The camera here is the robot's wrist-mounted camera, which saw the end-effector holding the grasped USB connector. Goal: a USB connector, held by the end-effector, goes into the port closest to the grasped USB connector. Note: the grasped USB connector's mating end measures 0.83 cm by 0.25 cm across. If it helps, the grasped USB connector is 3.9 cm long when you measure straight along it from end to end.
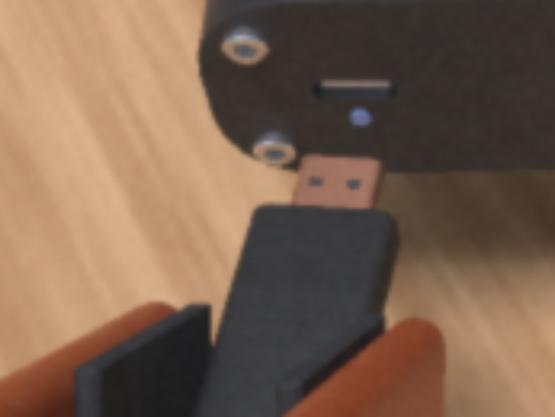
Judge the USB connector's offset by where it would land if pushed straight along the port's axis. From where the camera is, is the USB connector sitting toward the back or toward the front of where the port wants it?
front

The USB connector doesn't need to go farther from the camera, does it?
Yes, it does.

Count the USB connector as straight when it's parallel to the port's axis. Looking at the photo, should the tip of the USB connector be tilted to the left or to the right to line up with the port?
To the left.
